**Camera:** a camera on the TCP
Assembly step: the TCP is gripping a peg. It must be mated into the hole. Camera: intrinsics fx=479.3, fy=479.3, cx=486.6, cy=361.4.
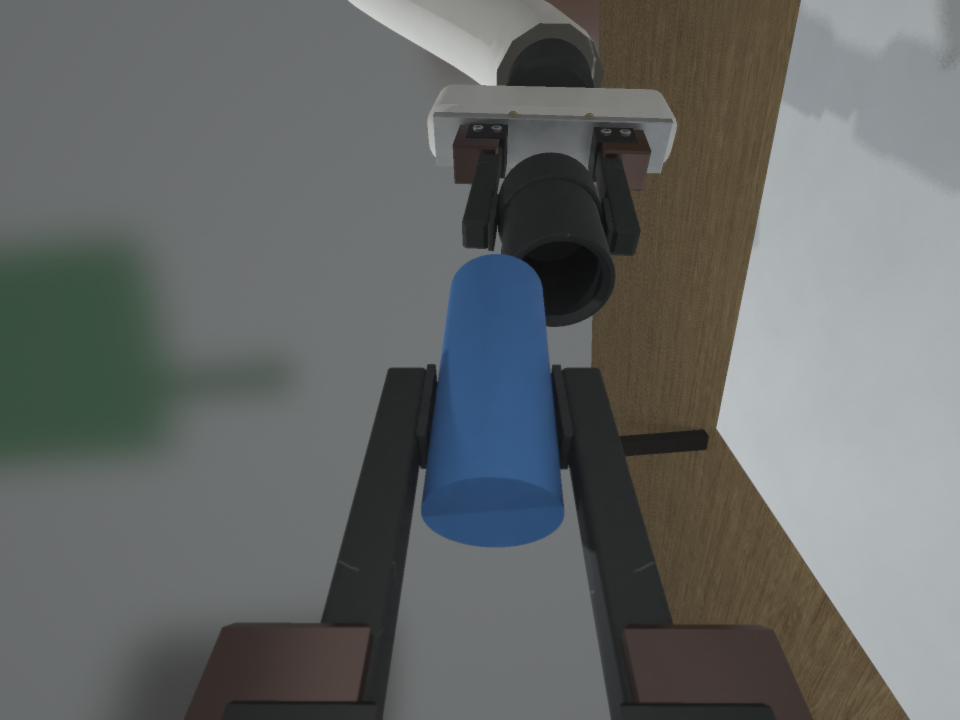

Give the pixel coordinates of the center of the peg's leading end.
[496, 294]
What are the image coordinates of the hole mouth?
[558, 284]
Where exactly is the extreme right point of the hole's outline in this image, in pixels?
[604, 281]
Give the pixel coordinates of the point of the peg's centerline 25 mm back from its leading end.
[495, 355]
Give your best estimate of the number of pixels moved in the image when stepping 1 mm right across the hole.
3.4
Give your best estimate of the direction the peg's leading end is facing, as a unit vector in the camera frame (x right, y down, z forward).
[0.02, -0.70, 0.71]
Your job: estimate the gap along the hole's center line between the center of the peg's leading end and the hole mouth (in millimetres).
7
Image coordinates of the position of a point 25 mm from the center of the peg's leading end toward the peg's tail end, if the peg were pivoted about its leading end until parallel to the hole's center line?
[495, 355]
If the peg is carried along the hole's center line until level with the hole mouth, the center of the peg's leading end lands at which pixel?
[496, 278]
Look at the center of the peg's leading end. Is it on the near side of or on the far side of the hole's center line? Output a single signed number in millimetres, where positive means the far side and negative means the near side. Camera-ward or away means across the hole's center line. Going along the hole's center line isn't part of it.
-4
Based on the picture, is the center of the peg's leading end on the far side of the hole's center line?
no
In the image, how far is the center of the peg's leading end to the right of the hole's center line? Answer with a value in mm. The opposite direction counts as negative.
-18
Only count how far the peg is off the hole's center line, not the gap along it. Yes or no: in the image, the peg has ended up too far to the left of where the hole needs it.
Yes
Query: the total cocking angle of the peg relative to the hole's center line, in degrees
0.0
